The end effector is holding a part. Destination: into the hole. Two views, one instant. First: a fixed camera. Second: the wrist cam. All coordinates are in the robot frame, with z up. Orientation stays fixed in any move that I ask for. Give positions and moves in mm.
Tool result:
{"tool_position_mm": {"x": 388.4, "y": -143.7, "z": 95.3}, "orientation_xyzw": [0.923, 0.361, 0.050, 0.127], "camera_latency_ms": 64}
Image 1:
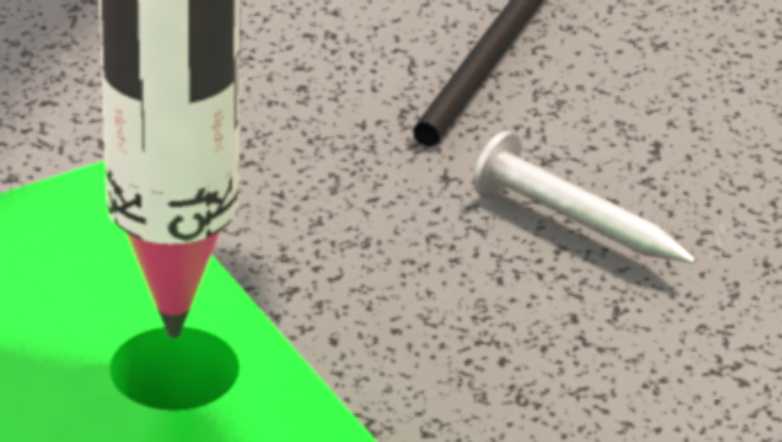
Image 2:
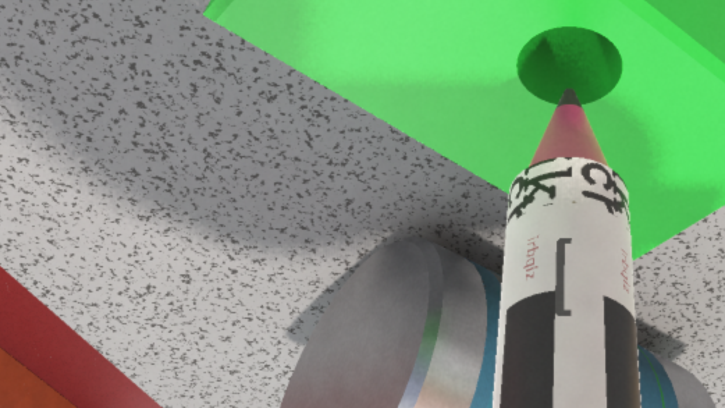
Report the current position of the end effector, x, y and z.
{"x": 388.4, "y": -143.7, "z": 95.3}
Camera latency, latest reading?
64 ms
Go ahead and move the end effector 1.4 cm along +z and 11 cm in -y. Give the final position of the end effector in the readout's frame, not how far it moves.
{"x": 388.4, "y": -253.7, "z": 109.3}
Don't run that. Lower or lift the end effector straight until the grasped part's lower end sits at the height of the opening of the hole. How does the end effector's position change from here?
{"x": 0.0, "y": 0.0, "z": -4.9}
